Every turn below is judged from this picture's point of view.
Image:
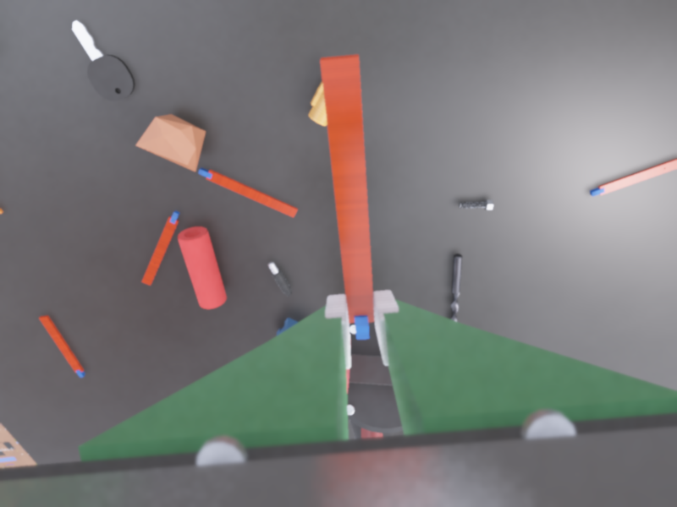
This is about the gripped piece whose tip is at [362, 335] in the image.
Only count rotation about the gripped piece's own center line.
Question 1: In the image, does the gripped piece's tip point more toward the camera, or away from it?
Away
